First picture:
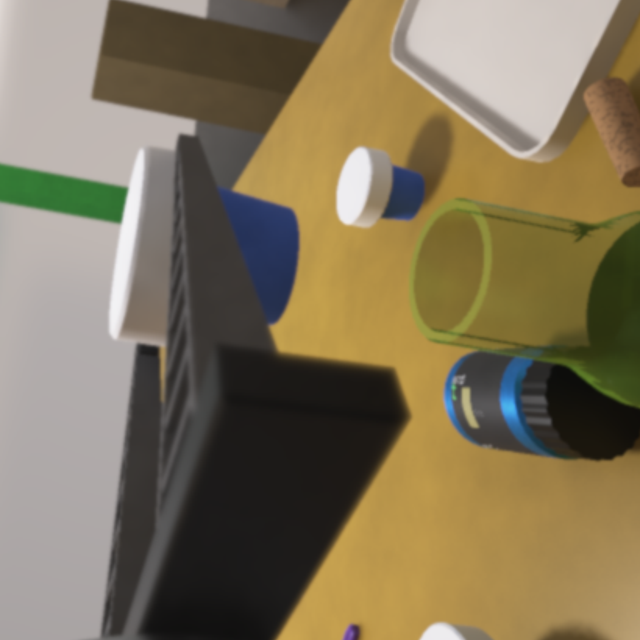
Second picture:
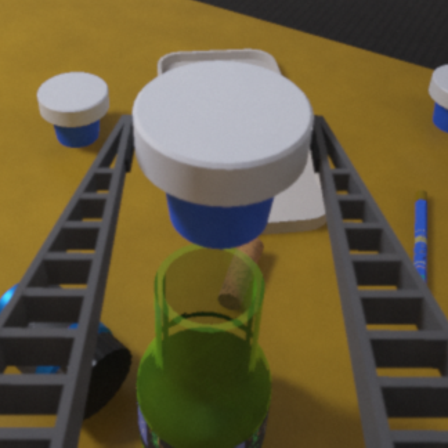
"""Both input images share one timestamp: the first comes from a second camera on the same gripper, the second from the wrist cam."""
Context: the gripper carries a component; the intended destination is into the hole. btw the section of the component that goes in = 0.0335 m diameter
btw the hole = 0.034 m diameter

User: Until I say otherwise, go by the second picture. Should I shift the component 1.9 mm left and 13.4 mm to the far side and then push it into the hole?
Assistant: Yes. It's already straight, so go ahead.
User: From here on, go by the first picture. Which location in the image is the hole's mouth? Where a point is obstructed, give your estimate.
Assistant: [446, 269]
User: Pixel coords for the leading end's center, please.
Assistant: [278, 265]
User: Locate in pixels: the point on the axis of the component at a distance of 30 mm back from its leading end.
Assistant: [159, 246]
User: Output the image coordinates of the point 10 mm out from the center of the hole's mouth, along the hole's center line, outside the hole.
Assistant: [411, 263]
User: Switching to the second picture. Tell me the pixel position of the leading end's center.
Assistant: [219, 211]
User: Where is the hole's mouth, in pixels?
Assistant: [209, 284]
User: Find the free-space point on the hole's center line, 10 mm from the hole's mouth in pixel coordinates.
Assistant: [210, 265]
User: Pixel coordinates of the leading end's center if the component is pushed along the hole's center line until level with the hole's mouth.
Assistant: [213, 315]
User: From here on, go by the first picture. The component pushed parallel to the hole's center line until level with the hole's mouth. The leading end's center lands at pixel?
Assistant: [465, 299]
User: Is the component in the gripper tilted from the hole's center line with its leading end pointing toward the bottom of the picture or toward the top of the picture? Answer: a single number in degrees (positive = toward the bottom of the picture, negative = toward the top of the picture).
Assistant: -1
